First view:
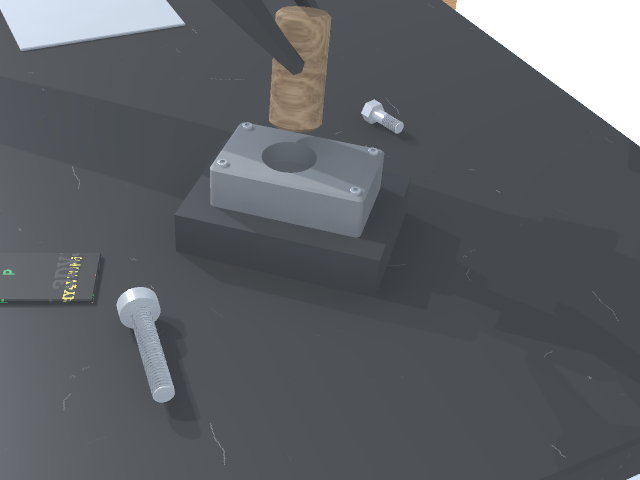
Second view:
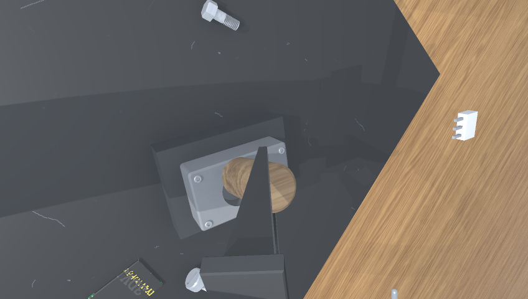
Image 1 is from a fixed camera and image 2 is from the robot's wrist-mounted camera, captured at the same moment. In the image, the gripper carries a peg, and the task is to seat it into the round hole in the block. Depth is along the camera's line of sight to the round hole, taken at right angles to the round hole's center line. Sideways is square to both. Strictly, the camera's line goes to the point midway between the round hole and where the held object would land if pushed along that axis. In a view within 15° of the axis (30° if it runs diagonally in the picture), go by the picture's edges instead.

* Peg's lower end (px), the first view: [295, 124]
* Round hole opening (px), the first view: [289, 157]
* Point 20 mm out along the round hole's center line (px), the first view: [290, 123]
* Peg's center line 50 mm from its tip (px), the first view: [302, 27]
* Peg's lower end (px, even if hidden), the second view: [239, 176]
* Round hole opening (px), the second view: [239, 188]
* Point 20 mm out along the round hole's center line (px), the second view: [251, 198]
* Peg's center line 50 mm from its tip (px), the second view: [269, 186]
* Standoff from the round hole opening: 1.00 cm
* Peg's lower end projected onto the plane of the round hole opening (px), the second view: [234, 171]
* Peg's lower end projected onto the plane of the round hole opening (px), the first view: [294, 141]
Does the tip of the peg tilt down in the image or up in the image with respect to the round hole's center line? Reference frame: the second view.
Down
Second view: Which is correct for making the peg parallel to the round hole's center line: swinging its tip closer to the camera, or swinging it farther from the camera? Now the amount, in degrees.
Closer, 12 deg
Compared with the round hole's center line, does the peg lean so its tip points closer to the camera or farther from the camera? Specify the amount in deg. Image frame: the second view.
Farther, 12 deg
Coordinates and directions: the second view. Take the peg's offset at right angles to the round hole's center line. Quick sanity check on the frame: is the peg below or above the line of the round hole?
Above
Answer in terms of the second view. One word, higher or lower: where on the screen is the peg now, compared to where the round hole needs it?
higher
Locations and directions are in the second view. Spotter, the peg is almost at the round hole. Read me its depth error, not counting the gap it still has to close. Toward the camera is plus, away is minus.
+13.3 mm
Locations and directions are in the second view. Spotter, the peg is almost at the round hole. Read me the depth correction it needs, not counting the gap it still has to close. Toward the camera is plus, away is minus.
-13.3 mm
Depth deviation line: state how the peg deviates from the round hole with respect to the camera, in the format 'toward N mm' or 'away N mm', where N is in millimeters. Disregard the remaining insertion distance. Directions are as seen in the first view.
away 14.9 mm
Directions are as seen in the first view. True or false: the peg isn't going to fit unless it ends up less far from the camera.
True
